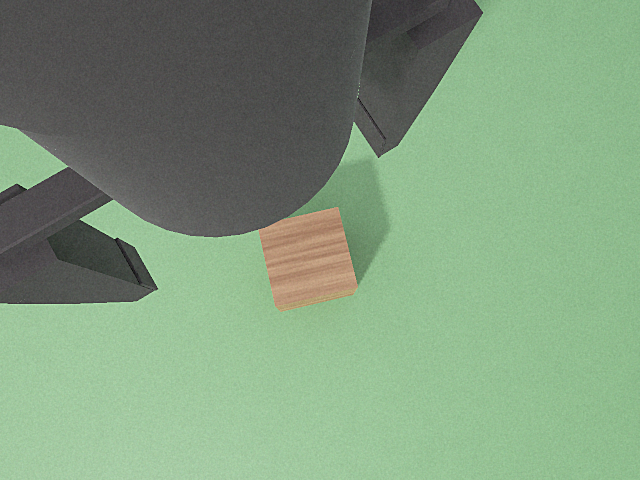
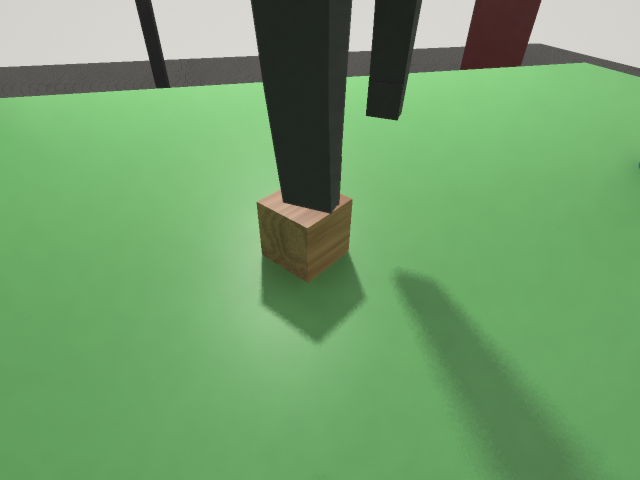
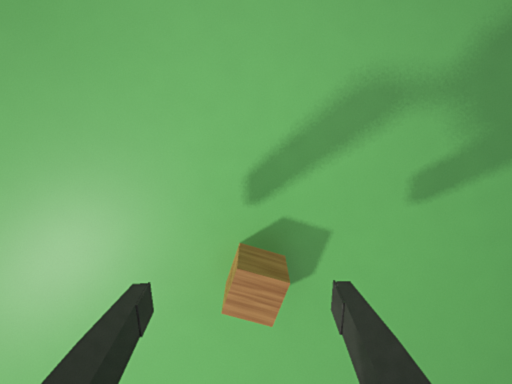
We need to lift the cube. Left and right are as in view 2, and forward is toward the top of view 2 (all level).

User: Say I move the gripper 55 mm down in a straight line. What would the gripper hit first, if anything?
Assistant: Nothing
